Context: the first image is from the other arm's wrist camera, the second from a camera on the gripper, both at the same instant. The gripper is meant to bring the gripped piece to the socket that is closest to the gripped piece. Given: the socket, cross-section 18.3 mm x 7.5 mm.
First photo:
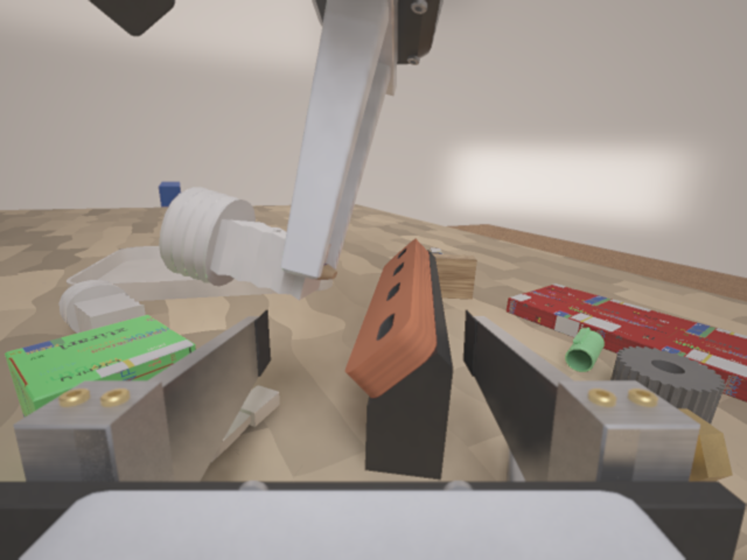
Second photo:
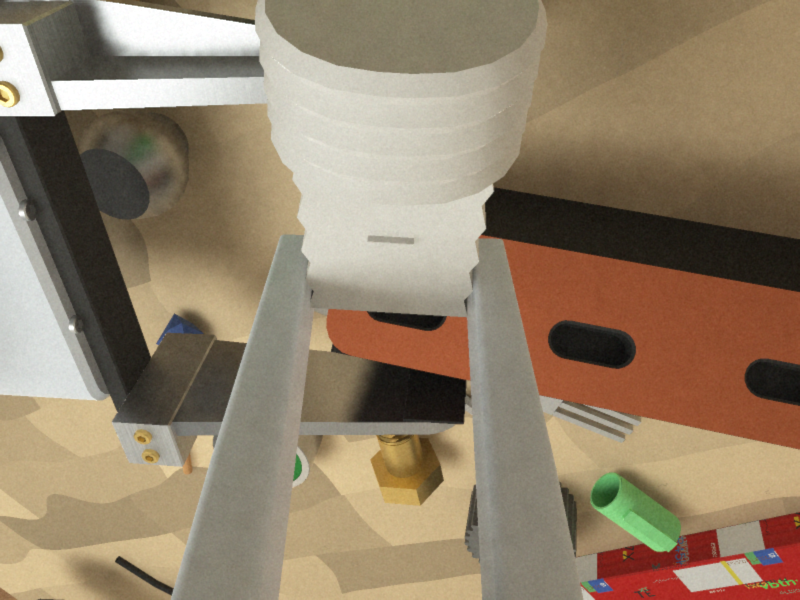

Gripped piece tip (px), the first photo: (334, 275)
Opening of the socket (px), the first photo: (385, 326)
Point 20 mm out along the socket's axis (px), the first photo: (351, 290)
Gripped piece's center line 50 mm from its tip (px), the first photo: (215, 237)
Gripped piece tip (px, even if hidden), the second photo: (390, 292)
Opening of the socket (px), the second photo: (406, 307)
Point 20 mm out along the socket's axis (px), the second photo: (397, 298)
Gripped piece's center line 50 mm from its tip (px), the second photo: (399, 72)
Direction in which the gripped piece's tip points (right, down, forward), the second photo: [-0.03, 0.60, 0.80]
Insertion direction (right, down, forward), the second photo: [0.11, 0.12, 0.99]
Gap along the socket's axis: 28.8 mm
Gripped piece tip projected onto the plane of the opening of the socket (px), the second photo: (404, 306)
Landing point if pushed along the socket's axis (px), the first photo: (385, 327)
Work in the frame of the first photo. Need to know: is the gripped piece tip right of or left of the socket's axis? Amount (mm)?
Left, 0.3 mm
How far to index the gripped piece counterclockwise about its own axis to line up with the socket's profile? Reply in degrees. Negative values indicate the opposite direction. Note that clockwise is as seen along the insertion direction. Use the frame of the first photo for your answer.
-10
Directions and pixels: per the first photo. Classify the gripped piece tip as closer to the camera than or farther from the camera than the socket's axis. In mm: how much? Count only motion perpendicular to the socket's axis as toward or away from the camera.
Closer, 0.4 mm
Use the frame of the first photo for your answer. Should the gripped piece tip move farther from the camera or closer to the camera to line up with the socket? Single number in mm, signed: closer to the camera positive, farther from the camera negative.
-0.4
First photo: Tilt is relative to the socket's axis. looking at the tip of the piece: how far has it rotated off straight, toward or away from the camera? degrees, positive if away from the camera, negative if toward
-13°
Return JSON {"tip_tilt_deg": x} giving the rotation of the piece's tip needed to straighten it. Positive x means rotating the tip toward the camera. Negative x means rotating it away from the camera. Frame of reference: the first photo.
{"tip_tilt_deg": -13}
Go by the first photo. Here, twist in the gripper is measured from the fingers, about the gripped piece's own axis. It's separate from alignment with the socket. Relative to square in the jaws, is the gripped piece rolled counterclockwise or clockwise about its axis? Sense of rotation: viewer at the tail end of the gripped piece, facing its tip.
Clockwise
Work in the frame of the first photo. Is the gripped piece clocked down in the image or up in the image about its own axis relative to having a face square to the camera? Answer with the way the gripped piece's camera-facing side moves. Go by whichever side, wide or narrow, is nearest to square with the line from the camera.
Down
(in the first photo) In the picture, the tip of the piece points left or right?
right
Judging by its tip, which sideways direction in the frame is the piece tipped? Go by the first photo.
Right
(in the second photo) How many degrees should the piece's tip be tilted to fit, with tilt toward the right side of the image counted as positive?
7°
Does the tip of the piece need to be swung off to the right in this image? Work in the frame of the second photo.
Yes.
